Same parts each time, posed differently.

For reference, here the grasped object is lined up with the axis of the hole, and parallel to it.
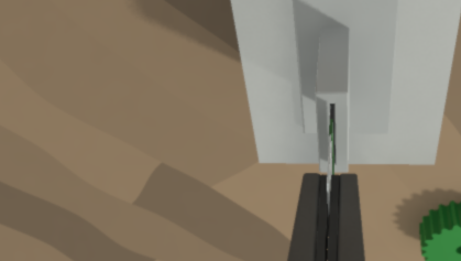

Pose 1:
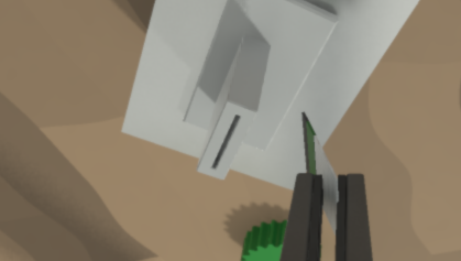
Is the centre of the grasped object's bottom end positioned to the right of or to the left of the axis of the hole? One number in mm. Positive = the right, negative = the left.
+21.6
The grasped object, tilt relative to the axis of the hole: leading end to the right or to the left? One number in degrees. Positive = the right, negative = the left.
-20
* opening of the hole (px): [224, 143]
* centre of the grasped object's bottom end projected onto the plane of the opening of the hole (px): [305, 142]

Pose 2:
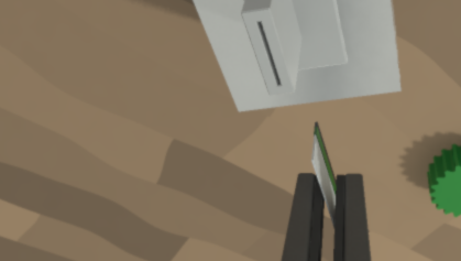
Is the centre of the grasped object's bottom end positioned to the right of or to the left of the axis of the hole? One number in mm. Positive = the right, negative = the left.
+20.3
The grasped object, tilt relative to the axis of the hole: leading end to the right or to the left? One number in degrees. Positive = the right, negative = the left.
+1
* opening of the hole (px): [269, 55]
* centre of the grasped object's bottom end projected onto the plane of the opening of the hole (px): [331, 94]

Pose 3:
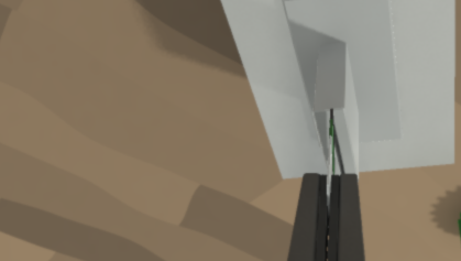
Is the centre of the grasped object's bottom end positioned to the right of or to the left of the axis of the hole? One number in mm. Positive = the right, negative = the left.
-1.4
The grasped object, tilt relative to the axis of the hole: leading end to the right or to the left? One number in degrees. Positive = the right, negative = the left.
0
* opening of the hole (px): [337, 150]
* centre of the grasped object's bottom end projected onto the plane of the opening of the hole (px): [333, 135]

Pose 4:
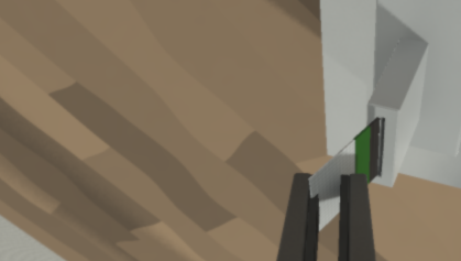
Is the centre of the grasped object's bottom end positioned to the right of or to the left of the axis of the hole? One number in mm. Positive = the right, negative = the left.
-0.9
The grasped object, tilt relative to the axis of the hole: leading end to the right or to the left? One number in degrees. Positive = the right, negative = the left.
+19
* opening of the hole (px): [380, 148]
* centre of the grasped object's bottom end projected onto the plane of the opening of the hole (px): [379, 143]
